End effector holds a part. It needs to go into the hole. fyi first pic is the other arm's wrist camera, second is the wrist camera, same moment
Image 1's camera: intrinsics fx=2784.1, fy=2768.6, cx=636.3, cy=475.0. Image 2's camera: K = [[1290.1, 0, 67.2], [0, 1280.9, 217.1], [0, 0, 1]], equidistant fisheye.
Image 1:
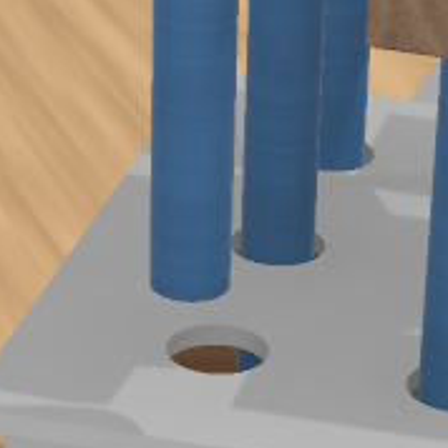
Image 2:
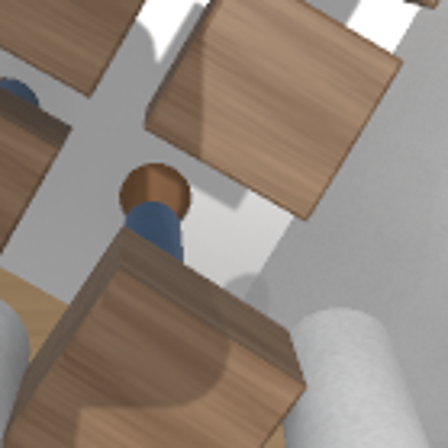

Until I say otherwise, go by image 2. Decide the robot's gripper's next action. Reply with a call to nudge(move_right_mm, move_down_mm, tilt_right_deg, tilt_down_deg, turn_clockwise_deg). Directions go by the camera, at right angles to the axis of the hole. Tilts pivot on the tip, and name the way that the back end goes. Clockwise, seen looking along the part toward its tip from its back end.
nudge(0.3, -2.9, -1, 0, 0)
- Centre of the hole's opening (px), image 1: [217, 349]
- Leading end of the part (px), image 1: [189, 282]
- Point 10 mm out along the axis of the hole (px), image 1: [220, 262]
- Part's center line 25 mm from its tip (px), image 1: [194, 53]
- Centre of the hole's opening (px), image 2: [155, 198]
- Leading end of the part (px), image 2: [152, 229]
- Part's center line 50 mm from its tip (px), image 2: [151, 337]
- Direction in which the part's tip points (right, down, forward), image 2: [0.06, -0.21, 0.98]
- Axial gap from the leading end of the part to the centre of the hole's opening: 7.8 mm
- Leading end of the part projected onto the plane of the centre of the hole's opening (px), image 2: [152, 218]
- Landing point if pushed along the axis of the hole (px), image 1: [188, 350]
